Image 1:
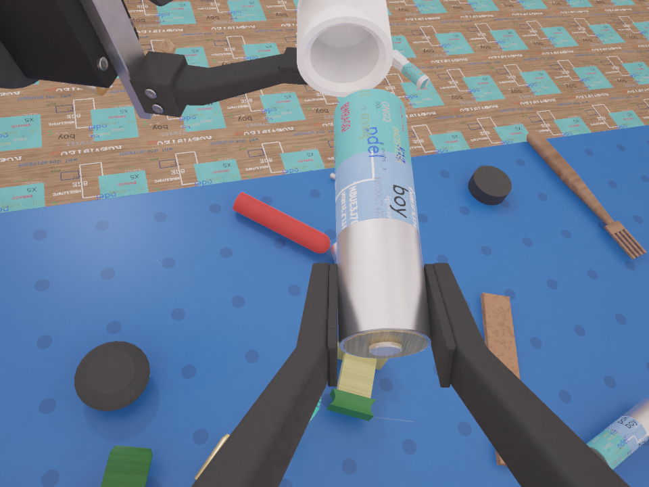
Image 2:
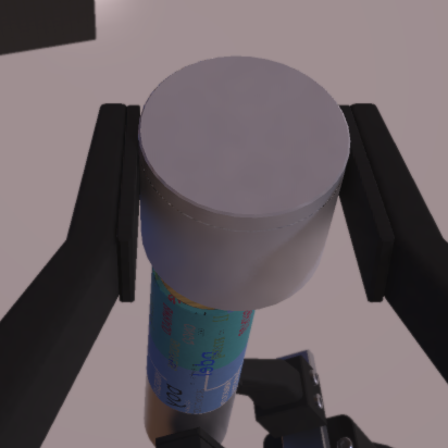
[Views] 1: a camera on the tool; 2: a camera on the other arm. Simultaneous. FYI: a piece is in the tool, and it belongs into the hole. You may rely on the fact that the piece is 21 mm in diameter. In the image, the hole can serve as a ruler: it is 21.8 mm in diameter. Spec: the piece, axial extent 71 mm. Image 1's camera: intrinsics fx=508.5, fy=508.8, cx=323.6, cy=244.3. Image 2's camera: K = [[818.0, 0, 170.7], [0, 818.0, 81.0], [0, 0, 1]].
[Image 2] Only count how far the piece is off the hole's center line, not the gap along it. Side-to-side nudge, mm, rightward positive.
4 mm
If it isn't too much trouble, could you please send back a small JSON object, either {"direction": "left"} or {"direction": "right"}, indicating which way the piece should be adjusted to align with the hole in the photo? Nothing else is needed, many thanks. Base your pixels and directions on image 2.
{"direction": "right"}
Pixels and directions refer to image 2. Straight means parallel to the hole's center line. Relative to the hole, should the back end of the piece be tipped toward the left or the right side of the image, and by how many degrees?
Toward the right side, 1.8 degrees
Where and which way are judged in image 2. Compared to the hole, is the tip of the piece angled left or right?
Right.
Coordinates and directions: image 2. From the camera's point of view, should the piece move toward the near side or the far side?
Toward the near side.
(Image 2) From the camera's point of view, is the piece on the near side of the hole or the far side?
The far side.
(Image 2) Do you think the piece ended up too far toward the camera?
No
